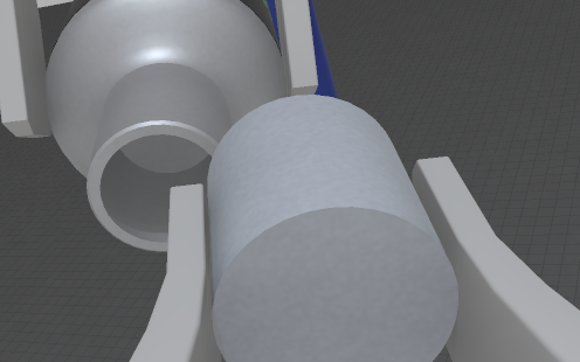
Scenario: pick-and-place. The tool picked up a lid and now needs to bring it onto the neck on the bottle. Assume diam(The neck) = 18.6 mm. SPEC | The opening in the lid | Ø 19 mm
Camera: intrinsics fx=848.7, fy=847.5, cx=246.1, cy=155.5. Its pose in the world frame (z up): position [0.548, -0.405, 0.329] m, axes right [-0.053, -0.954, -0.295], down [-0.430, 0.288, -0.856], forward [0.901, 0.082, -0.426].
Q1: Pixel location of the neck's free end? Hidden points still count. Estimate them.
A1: [162, 190]

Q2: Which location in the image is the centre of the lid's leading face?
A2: [303, 182]

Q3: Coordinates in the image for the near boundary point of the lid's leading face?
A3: [298, 94]

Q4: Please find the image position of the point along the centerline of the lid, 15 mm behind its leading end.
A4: [319, 249]

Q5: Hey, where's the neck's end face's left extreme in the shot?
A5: [87, 197]

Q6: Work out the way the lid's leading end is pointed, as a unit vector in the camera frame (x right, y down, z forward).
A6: [-0.06, -0.45, 0.89]

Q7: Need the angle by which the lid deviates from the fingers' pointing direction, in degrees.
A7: 0

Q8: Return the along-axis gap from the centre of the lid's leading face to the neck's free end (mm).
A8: 1

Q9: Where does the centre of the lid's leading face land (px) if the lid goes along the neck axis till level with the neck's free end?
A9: [301, 177]

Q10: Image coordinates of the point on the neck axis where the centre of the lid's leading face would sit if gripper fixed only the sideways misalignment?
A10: [162, 195]

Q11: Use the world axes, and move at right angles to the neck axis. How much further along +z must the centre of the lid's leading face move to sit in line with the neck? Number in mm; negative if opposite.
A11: 4

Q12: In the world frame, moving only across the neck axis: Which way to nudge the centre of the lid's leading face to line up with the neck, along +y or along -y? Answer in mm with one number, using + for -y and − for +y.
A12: -17

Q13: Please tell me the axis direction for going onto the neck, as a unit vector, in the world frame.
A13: [1.00, 0.00, 0.02]

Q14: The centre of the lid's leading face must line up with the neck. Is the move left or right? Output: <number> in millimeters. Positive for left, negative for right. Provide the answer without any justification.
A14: 17

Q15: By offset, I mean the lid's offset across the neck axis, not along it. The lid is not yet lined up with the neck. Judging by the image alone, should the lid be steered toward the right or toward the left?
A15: Toward the left

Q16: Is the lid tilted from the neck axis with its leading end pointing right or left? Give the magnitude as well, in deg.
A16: 0°

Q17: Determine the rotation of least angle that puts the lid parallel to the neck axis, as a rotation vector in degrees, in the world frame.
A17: [0, 0, 0]
